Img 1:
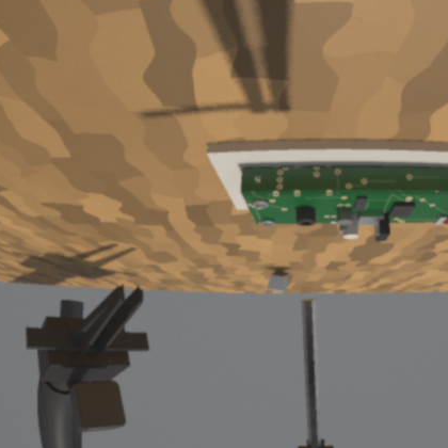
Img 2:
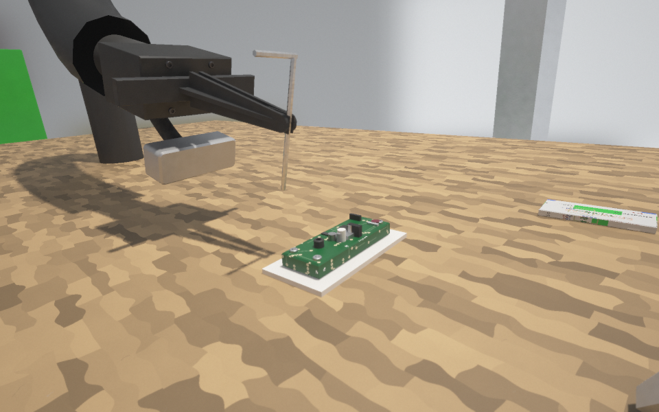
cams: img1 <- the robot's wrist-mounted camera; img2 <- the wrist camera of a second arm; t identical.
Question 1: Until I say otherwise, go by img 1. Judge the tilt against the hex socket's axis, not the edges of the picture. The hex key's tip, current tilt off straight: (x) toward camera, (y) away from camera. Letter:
x
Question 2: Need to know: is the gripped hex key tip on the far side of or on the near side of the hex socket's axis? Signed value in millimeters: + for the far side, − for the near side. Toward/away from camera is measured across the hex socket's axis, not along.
-29.1
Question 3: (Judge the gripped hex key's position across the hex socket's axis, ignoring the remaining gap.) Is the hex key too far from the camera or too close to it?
Too close to the camera, by 29.1 mm.
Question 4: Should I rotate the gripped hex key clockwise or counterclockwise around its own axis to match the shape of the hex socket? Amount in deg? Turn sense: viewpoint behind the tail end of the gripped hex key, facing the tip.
Can't tell exactly from this view: probably between 14 degrees clockwise and 22 degrees counterclockwise. I'd look again from closer, or from another side.
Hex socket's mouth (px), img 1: [306, 223]
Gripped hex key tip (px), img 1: [308, 299]
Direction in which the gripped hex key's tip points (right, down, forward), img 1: [-0.04, -1.00, 0.05]
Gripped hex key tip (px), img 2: [283, 189]
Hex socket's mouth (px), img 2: [318, 239]
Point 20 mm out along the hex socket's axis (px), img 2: [316, 209]
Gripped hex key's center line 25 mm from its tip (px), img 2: [286, 152]
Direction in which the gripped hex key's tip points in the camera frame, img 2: [-0.13, 0.90, 0.42]
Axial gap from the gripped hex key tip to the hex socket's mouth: 28.2 mm
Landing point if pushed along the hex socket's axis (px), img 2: [286, 229]
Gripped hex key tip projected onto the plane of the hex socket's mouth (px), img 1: [307, 188]
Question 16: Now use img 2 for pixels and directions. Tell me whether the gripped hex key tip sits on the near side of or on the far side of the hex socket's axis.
Far side
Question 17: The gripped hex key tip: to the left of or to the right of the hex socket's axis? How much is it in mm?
20.1 mm left
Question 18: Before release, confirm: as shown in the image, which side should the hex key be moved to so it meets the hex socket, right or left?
Right
